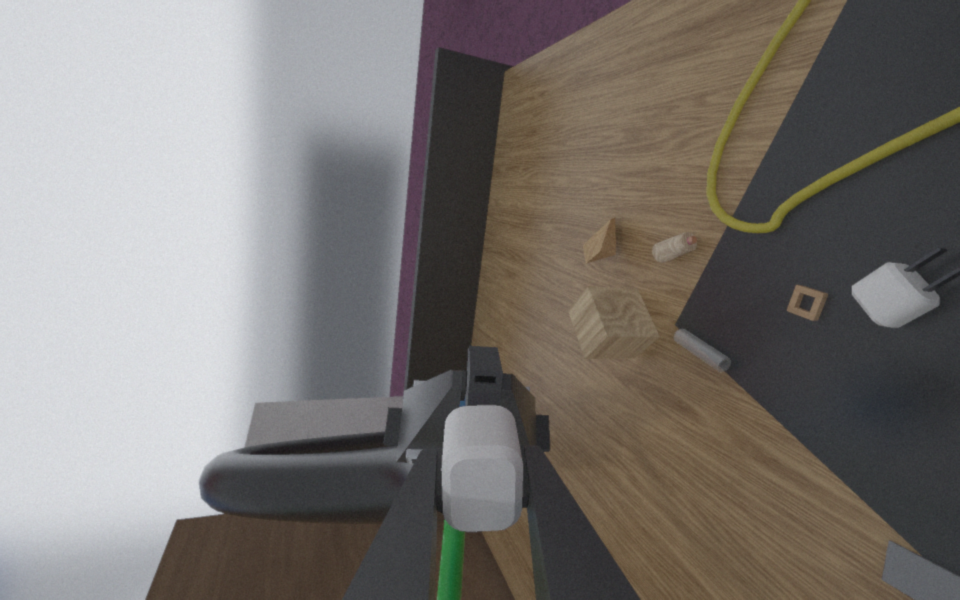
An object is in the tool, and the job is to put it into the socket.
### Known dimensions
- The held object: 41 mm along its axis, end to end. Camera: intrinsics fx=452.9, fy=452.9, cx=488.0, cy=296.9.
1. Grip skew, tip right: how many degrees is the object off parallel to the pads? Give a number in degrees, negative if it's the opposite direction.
1

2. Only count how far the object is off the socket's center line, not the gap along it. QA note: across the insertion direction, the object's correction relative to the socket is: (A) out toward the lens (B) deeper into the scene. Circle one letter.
A

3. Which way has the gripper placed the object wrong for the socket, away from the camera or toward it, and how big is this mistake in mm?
Away from the camera, 2.0 mm.

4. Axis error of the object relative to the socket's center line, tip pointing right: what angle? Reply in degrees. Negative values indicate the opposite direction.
1

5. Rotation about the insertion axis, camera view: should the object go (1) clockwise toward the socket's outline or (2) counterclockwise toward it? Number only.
1

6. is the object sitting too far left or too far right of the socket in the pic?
too far left

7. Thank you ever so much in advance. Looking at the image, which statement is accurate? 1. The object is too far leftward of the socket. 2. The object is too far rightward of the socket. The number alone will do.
1

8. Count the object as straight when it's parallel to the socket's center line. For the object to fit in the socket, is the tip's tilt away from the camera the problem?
No

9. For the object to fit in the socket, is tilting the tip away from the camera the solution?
Yes
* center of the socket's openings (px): (484, 395)
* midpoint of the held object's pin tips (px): (478, 410)
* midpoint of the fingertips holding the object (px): (480, 453)
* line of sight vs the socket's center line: 28°
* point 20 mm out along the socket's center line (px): (487, 425)
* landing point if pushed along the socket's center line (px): (478, 401)
